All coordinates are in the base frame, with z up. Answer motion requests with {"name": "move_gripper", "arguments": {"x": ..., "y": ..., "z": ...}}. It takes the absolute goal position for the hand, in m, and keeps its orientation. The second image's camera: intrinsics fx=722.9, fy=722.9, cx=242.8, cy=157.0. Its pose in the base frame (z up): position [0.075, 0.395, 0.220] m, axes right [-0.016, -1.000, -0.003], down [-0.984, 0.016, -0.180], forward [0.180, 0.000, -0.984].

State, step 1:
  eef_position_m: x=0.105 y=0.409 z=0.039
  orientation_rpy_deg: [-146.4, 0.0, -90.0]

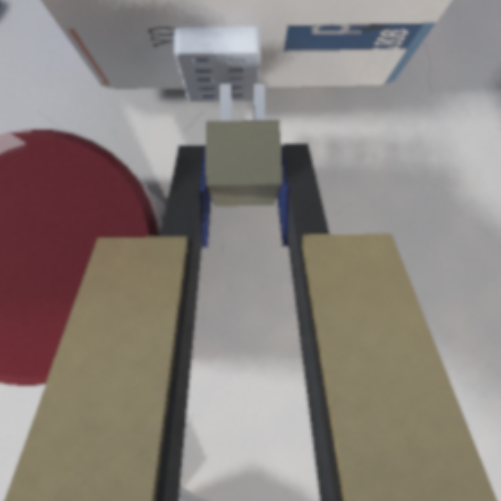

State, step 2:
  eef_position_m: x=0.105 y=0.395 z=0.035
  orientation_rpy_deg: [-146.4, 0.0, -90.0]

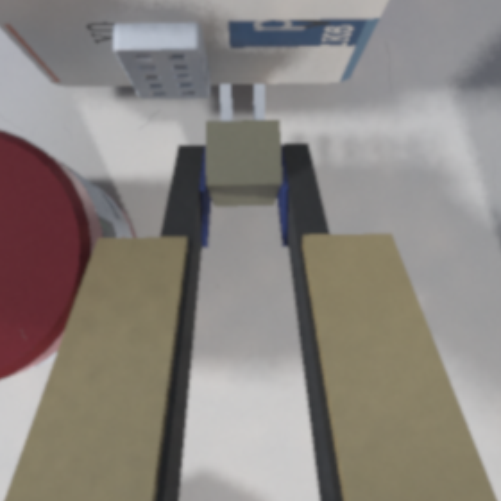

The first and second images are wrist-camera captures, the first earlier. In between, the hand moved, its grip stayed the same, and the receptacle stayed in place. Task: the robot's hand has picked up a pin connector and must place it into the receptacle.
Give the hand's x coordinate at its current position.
0.105
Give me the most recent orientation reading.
[-146.4, 0.0, -90.0]
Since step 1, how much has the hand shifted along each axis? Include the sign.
x=0.000 y=-0.014 z=-0.004
